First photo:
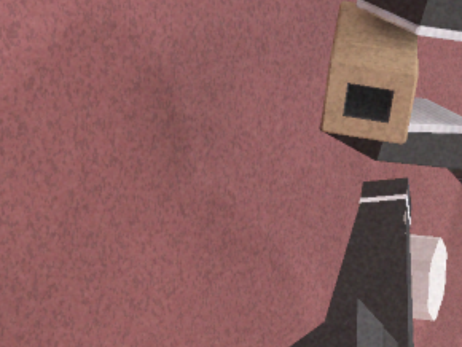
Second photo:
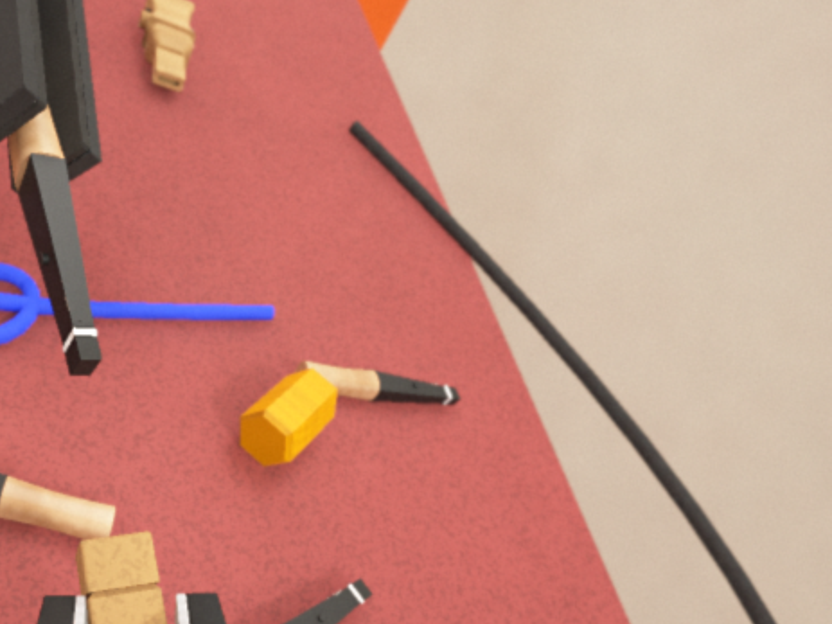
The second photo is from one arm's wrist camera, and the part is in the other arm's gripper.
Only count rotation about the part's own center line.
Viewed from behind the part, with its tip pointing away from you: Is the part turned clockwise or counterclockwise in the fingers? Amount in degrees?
31 deg clockwise
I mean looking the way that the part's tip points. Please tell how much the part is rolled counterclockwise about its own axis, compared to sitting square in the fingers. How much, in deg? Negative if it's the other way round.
-31
